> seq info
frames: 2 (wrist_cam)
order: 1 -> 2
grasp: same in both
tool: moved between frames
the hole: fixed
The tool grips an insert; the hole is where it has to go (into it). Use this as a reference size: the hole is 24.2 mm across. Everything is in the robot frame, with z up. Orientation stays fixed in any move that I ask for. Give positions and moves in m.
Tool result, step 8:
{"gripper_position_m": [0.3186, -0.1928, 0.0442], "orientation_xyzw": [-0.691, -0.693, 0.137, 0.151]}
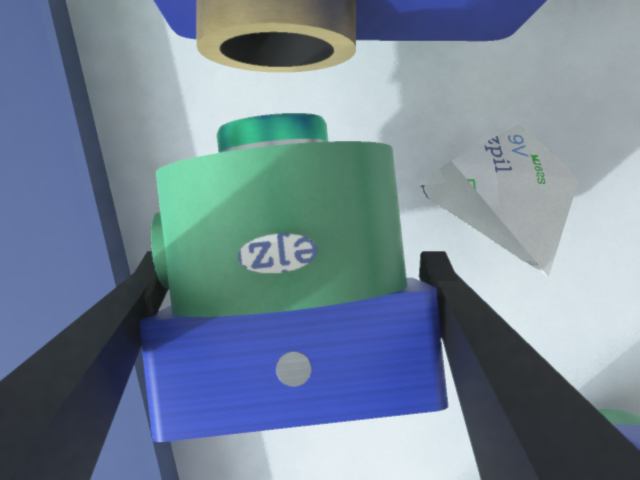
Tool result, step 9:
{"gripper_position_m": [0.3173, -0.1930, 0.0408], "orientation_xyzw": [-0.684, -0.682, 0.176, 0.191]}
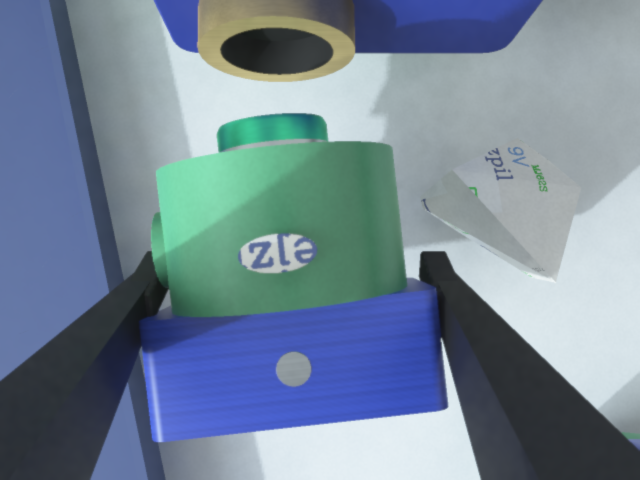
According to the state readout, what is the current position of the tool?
[0.3173, -0.1930, 0.0408]

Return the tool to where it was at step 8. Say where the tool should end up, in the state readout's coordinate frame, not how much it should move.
[0.3186, -0.1928, 0.0442]
